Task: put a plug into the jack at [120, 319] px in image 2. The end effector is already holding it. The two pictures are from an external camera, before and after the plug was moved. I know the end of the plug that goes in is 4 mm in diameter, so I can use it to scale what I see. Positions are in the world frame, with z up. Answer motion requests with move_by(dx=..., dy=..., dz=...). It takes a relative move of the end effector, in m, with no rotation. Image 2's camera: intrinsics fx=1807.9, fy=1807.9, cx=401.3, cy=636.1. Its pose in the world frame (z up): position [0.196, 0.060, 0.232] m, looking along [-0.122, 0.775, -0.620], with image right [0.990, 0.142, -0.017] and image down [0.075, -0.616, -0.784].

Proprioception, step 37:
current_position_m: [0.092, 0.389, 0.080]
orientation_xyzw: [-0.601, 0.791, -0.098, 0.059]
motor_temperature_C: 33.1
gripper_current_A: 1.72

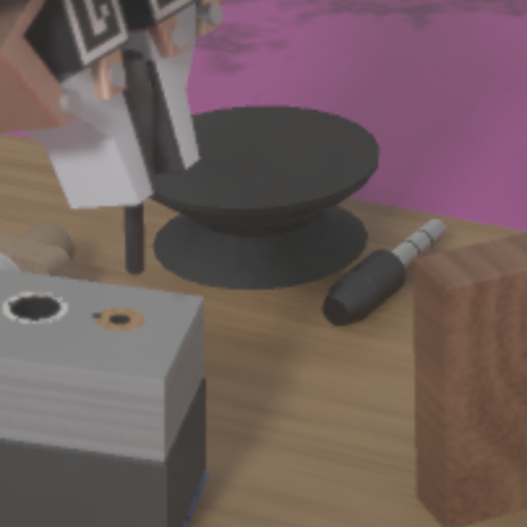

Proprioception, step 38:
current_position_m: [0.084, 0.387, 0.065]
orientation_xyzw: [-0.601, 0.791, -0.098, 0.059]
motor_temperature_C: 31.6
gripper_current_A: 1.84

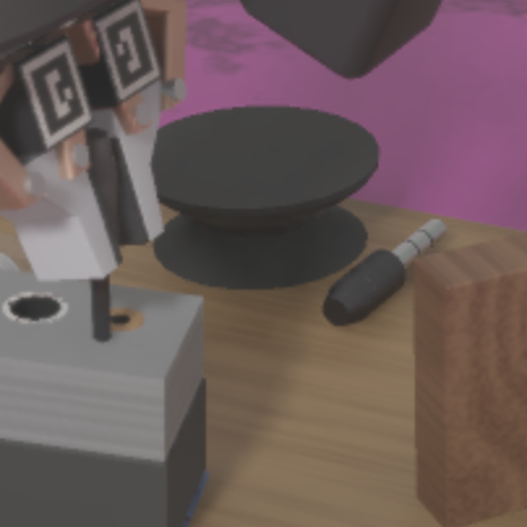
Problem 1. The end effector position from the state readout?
[0.084, 0.387, 0.065]
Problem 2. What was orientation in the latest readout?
[-0.601, 0.791, -0.098, 0.059]
